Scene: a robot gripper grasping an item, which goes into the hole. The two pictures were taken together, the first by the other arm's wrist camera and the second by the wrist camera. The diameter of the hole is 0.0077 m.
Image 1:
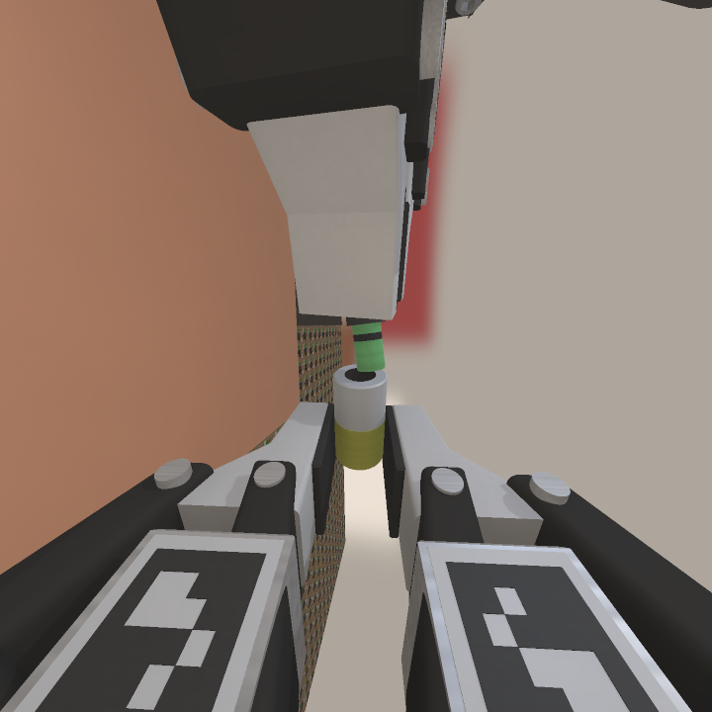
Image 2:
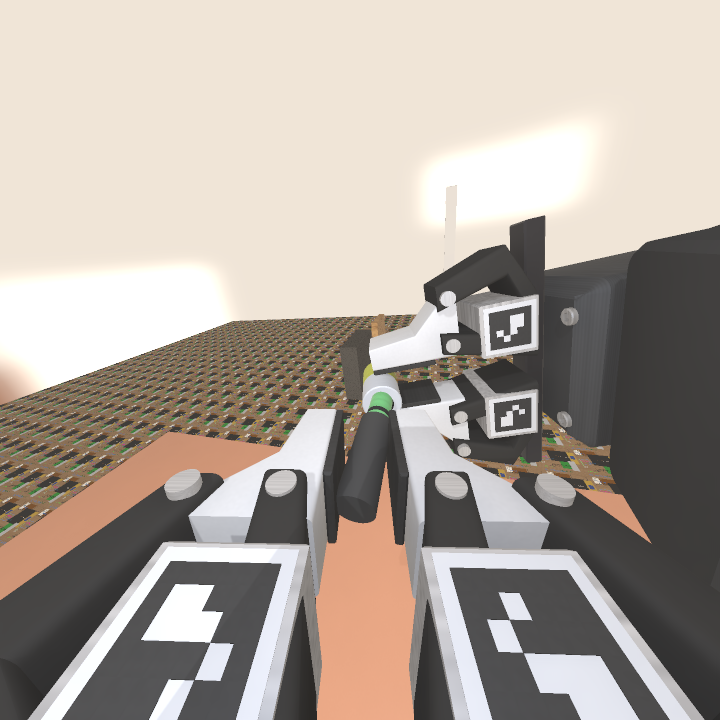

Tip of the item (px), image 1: [371, 368]
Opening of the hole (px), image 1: [360, 374]
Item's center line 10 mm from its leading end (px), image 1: [366, 327]
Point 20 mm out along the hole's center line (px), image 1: [361, 289]
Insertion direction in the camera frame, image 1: [0.00, 0.93, 0.37]
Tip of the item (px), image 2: [382, 399]
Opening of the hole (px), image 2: [382, 404]
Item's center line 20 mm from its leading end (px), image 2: [369, 449]
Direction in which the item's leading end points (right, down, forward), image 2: [0.24, -0.49, 0.84]
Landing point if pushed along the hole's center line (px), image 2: [381, 397]
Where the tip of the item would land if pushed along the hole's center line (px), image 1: [371, 375]
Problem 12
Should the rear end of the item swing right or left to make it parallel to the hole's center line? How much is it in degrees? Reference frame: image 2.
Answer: 14° right
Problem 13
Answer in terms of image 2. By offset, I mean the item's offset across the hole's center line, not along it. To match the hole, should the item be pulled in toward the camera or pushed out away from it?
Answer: Pushed out
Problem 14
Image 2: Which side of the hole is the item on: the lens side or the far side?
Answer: the lens side
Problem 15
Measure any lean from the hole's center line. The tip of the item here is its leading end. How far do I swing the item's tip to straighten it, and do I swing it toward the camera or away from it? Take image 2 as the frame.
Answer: 9°, away from the camera
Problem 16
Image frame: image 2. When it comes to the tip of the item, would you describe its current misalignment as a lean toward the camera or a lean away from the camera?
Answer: Toward
